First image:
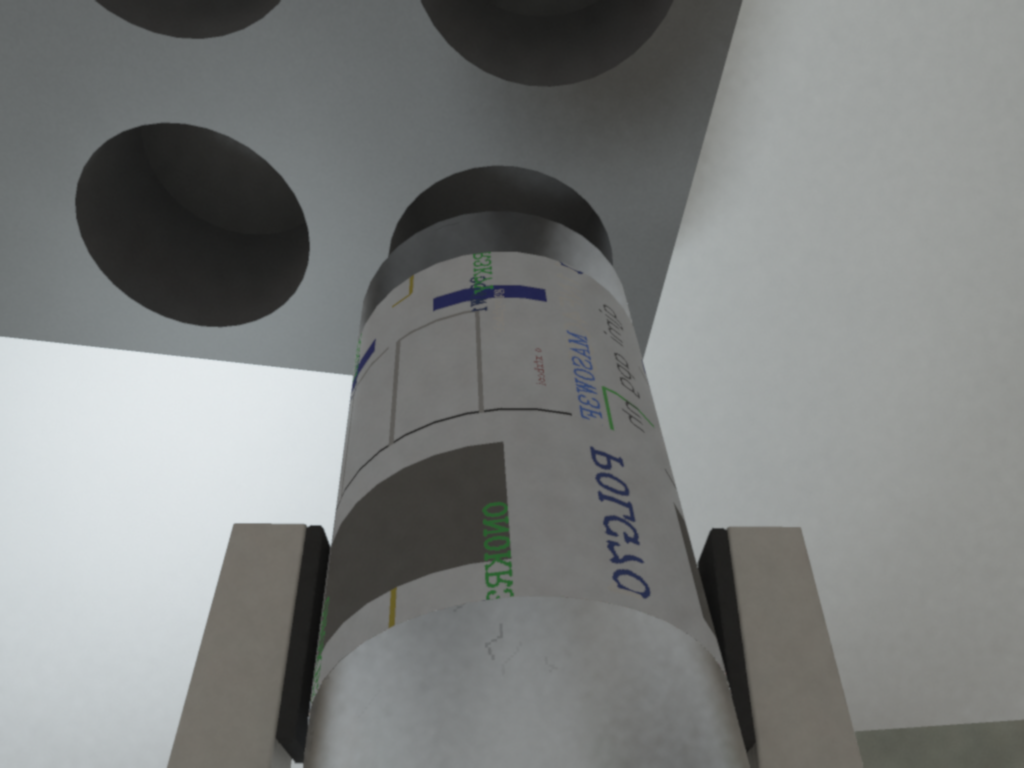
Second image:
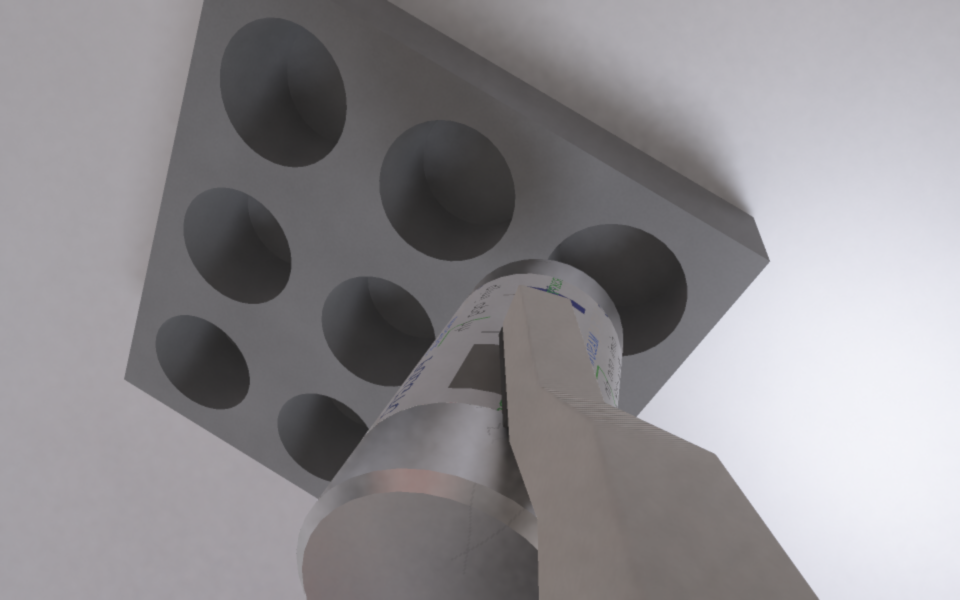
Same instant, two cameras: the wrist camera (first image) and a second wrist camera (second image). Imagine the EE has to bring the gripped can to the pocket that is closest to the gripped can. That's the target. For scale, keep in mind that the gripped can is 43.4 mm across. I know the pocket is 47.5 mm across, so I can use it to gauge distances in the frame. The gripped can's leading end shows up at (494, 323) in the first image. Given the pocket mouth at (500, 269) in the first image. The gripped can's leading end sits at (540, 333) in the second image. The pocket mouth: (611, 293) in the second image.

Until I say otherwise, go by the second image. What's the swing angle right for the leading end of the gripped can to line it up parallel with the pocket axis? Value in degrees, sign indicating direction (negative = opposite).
+1
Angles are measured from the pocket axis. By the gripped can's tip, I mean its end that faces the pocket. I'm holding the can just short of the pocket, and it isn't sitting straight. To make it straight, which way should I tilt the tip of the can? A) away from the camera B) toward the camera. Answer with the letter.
B
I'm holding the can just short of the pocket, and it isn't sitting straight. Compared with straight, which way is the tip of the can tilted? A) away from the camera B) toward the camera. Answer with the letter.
A
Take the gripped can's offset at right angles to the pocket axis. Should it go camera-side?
No.
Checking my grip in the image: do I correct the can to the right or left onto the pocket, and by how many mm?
Right, 16.1 mm
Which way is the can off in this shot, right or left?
It's off to the left.
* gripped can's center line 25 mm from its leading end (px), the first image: (501, 424)
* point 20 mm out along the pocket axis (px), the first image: (498, 323)
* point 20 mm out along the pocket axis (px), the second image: (605, 320)
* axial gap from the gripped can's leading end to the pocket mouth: 43.6 mm
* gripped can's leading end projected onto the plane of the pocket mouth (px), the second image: (565, 273)
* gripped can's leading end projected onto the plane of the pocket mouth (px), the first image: (500, 200)
